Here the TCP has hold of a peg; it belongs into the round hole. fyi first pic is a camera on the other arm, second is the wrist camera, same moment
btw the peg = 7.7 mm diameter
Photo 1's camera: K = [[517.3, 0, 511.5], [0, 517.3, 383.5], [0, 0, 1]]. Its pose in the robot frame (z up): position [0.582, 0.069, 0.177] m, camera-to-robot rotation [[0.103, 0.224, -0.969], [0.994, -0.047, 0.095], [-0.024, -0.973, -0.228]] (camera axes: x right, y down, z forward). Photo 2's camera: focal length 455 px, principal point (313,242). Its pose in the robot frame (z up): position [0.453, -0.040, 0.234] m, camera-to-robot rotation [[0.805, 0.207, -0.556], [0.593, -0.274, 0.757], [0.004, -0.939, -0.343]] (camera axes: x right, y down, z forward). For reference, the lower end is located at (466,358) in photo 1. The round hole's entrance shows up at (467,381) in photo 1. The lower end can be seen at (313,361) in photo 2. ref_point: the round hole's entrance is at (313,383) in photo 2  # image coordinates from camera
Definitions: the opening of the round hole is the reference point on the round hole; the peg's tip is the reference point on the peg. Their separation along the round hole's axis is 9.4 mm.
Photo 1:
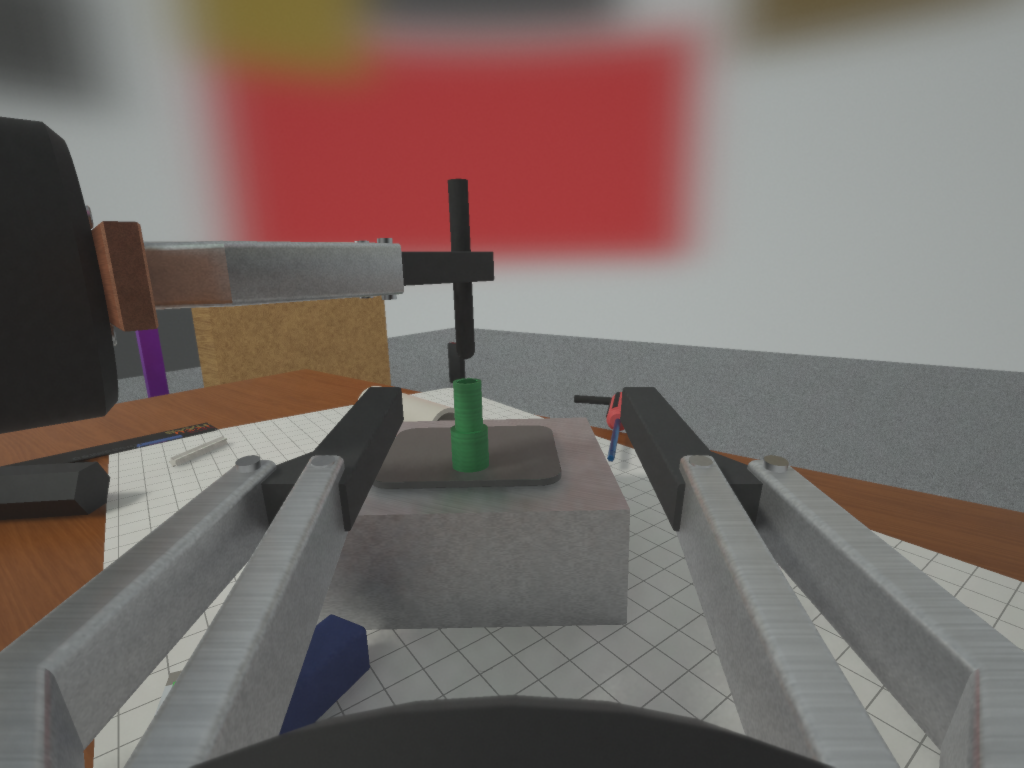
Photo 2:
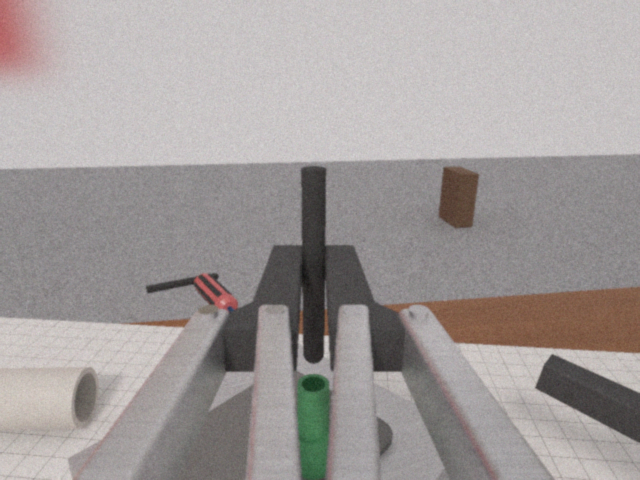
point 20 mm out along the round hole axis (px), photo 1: (464,333)
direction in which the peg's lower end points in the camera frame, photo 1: [0.03, 0.97, 0.22]
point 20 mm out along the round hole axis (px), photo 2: (313,335)
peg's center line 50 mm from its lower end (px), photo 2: (313,228)
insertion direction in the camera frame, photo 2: [0.00, 0.94, 0.34]
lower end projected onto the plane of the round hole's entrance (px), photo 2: (313,383)
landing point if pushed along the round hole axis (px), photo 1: (467,381)
